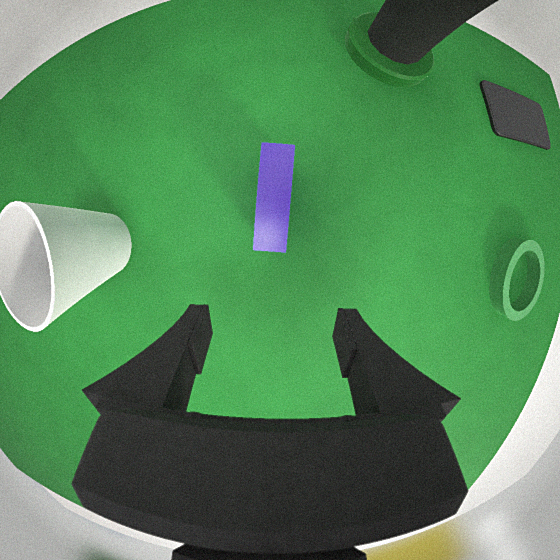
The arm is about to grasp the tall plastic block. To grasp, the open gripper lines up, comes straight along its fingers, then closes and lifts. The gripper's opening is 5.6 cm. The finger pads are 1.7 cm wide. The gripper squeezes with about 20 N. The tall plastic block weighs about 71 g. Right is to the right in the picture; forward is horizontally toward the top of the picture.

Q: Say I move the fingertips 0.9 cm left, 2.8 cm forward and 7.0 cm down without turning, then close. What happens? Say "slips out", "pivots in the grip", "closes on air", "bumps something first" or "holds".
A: holds

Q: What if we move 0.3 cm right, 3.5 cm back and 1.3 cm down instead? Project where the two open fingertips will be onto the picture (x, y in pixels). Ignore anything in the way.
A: [228, 366] and [329, 368]

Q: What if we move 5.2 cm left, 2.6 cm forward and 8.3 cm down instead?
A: [172, 243] and [242, 243]

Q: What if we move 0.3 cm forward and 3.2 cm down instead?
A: [223, 291] and [322, 294]

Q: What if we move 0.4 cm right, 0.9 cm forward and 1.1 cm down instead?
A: [223, 291] and [339, 294]
